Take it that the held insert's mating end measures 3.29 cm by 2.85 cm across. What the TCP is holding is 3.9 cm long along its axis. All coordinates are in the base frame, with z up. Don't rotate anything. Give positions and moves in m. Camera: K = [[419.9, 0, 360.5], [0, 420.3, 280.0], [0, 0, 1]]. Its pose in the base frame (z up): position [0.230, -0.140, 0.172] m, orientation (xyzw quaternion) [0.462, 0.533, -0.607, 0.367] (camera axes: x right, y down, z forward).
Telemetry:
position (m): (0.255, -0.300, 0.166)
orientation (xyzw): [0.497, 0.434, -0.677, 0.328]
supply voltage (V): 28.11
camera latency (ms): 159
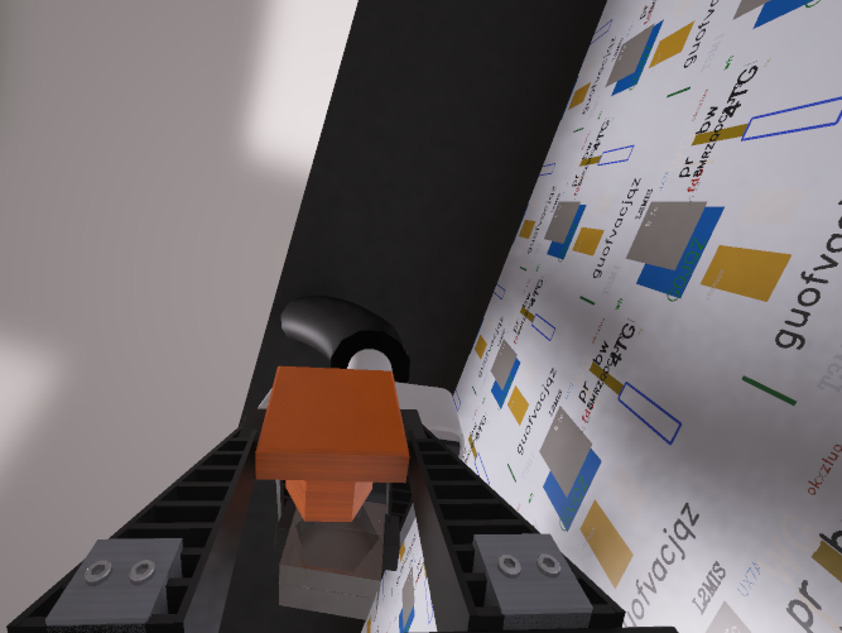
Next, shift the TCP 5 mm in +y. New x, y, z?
(0.255, -0.295, 0.166)
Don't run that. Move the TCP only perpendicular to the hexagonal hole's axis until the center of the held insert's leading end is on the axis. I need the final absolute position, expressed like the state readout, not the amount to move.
(0.251, -0.305, 0.162)
